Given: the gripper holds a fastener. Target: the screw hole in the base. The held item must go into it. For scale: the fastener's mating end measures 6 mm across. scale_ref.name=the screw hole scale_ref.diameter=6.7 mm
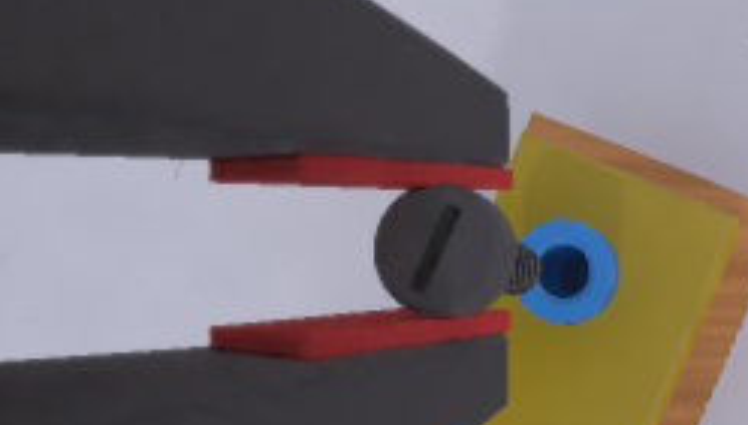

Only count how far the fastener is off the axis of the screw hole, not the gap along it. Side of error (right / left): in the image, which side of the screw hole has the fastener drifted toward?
Left
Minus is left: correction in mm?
3 mm
